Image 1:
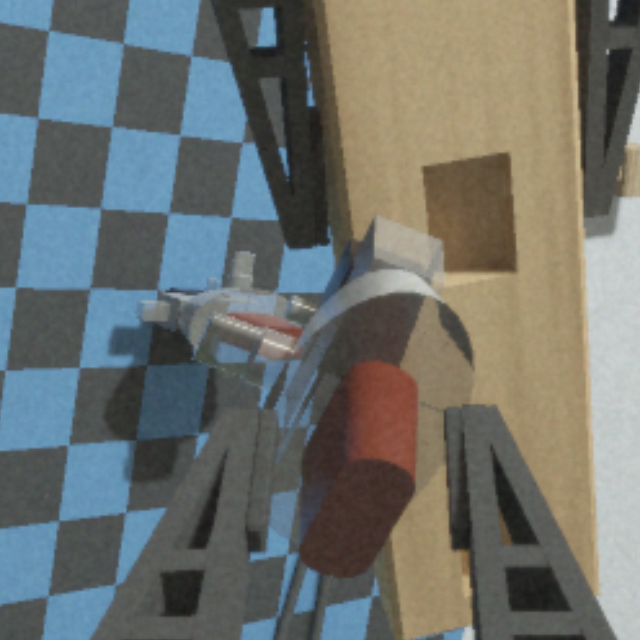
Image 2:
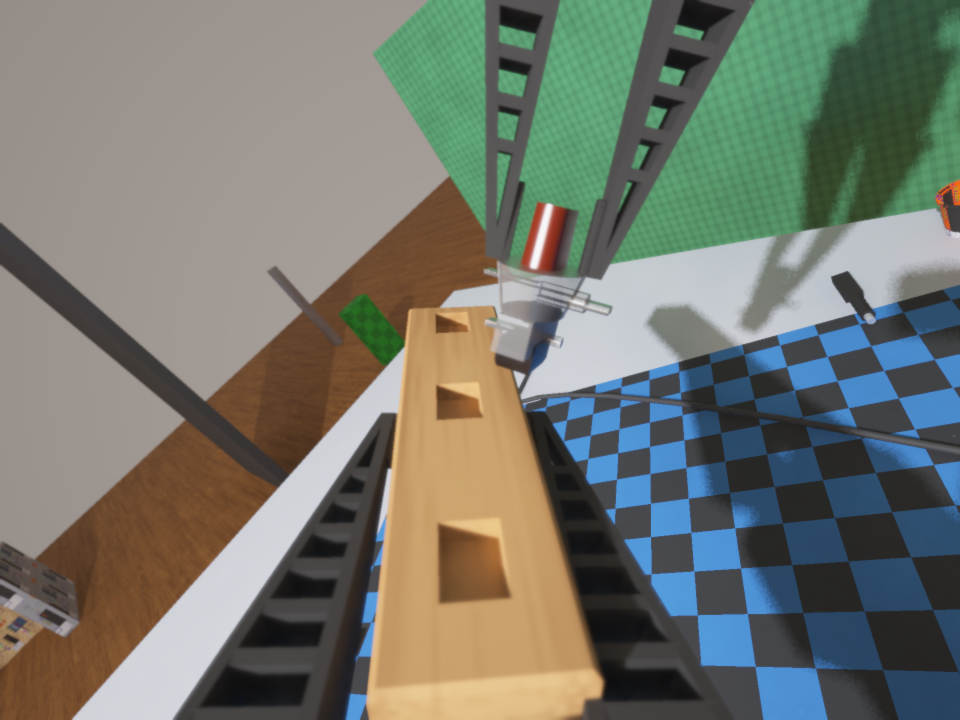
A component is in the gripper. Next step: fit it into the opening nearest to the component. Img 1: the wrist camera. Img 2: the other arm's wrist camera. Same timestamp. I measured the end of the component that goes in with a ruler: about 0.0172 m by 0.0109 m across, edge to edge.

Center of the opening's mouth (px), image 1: (471, 221)
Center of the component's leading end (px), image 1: (362, 292)
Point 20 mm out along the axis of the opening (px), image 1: (511, 272)
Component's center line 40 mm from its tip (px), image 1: (357, 482)
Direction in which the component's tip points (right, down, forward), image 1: [-0.02, -0.55, 0.84]
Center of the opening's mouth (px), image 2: (458, 400)
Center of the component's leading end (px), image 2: (519, 364)
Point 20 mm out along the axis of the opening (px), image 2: (456, 339)
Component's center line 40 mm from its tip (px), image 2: (553, 229)
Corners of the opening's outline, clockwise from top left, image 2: (436, 384), (478, 382), (483, 417), (436, 420)
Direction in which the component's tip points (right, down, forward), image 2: [-0.20, 0.93, 0.31]
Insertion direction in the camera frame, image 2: [0.01, 0.88, 0.47]
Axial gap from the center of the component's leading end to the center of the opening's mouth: 9.1 mm
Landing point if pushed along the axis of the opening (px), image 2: (519, 390)
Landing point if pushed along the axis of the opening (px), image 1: (350, 268)

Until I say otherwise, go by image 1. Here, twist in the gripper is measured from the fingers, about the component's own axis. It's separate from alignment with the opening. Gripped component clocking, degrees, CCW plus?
-25°

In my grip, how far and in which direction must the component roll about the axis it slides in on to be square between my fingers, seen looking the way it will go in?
25° counterclockwise

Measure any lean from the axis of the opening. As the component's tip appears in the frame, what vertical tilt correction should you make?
Tip tilted down

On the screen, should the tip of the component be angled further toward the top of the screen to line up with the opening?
No

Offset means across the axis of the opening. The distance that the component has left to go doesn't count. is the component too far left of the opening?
yes

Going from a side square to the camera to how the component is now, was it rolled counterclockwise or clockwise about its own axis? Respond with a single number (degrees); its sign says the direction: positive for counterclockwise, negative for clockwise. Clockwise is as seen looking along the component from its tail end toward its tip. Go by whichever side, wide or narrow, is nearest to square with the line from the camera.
-22

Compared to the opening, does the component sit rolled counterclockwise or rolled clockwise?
Clockwise

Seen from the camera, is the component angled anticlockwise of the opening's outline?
No

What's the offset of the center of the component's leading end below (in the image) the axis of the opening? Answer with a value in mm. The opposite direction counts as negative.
5.7

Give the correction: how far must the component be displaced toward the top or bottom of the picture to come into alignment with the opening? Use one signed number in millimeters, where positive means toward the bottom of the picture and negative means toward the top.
-5.7 mm

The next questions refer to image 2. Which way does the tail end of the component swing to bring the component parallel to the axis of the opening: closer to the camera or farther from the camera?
Closer

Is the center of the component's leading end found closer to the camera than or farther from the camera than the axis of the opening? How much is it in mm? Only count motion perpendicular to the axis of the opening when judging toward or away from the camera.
Farther, 5.7 mm

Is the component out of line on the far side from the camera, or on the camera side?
On the far side from the camera, 5.7 mm.
